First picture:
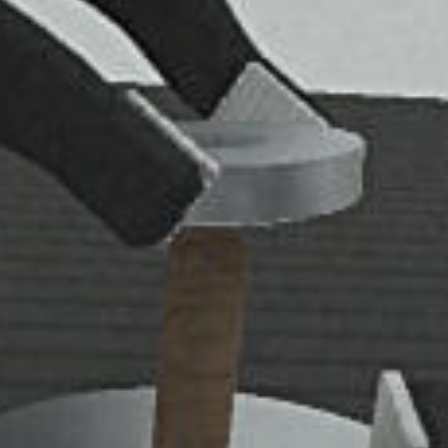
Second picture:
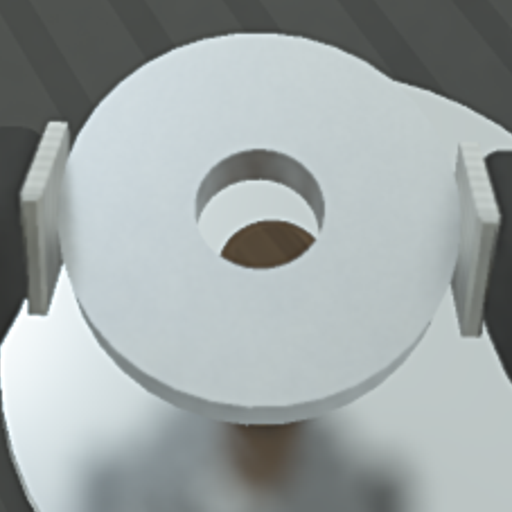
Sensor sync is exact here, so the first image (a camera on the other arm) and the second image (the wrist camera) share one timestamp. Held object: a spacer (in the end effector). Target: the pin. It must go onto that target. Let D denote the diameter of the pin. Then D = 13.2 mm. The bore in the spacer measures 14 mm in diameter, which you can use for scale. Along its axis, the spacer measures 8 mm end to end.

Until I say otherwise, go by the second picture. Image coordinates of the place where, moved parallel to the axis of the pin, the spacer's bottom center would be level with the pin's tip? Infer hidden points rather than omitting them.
[256, 259]
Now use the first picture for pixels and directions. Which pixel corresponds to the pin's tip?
[211, 234]
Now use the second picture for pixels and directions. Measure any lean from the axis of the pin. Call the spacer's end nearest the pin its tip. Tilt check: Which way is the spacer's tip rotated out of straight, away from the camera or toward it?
The tip is rotated 6° away from the camera.
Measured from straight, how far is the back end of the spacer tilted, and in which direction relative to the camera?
6°, toward the camera
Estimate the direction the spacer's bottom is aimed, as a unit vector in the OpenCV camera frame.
[-0.01, 0.40, 0.92]
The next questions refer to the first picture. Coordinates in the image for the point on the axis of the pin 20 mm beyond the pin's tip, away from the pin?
[224, 106]
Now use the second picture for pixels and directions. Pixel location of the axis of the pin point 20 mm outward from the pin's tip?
[280, 177]
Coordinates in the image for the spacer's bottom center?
[257, 236]
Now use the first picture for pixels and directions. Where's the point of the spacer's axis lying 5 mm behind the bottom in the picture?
[221, 162]
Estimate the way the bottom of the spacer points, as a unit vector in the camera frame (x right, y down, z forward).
[0.03, 0.93, 0.38]
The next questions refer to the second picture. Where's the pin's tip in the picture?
[273, 261]
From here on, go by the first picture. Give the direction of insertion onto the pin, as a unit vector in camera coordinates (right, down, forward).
[-0.06, 0.91, 0.41]
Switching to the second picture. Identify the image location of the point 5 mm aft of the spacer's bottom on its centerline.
[258, 219]
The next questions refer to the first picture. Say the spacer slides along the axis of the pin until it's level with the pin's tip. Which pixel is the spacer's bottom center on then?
[217, 232]
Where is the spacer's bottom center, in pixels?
[220, 194]
